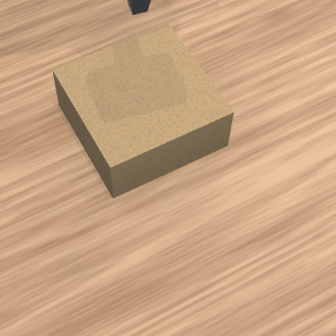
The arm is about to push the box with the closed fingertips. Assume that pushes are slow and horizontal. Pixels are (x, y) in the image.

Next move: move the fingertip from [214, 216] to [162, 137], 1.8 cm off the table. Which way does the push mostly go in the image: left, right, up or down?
up

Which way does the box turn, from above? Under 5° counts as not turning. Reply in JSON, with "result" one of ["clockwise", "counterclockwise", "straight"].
{"result": "straight"}
